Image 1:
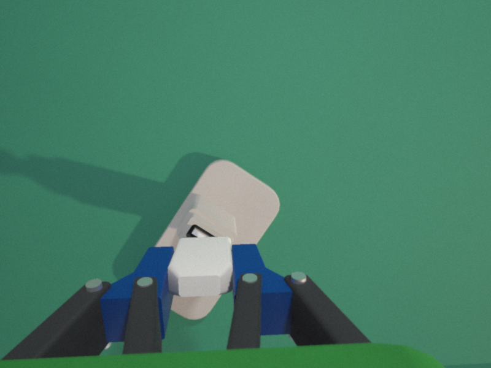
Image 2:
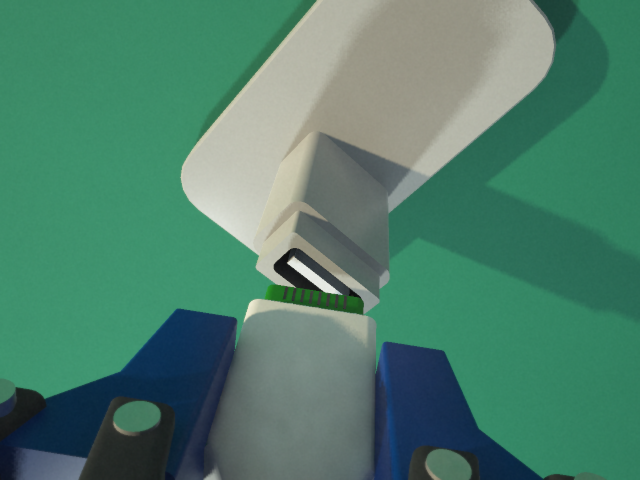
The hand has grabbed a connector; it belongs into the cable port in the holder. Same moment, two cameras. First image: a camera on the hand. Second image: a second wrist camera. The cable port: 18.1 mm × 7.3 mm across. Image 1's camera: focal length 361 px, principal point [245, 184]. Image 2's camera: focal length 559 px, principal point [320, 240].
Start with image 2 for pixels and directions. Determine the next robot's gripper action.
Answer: Twist the connector 35 deg clockwise, as seen from its rear end. Then slide it straight in.
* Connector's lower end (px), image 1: [205, 244]
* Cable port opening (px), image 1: [206, 240]
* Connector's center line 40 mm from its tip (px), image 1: [199, 284]
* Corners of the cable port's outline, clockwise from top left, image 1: [193, 222], [227, 244], [218, 257], [184, 236]
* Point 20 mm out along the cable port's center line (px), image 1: [203, 255]
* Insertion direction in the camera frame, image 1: [-0.06, -0.16, 0.99]
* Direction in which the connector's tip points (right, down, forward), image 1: [-0.06, -0.16, 0.99]
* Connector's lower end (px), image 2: [314, 304]
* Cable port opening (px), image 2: [318, 284]
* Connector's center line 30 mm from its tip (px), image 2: [292, 444]
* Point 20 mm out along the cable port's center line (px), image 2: [306, 360]
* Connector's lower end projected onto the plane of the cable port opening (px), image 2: [317, 284]
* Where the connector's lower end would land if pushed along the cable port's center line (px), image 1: [206, 240]
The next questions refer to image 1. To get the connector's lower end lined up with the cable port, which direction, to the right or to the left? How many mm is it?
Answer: Left, 0.1 mm
